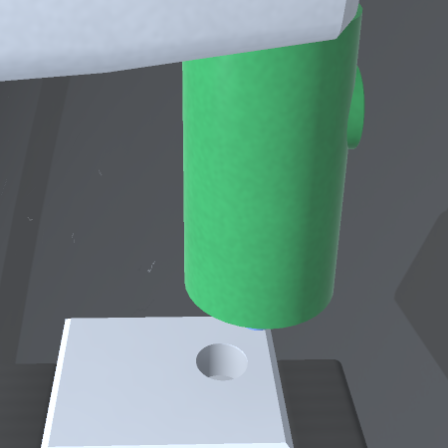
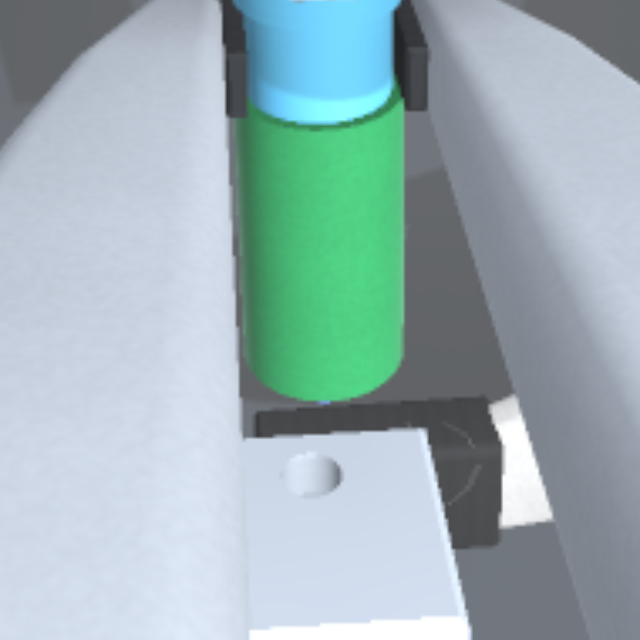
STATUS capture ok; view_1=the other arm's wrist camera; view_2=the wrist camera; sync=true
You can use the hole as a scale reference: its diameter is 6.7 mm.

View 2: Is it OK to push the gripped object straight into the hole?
No. Shift the gripped object 1.4 mm left and 4.0 mm to the near side. Then slide it straight in.
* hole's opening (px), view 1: (221, 361)
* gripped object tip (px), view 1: (256, 318)
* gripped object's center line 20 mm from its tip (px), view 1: (263, 172)
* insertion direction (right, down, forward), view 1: [0.00, 0.89, 0.45]
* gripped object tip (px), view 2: (324, 388)
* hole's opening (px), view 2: (311, 474)
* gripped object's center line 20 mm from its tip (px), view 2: (321, 237)
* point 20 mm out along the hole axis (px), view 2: (311, 326)
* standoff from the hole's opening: 8.5 mm
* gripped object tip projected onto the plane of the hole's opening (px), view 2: (324, 449)
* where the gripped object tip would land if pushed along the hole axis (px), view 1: (253, 370)
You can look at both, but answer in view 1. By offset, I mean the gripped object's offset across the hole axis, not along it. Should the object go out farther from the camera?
Yes
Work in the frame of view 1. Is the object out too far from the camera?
No
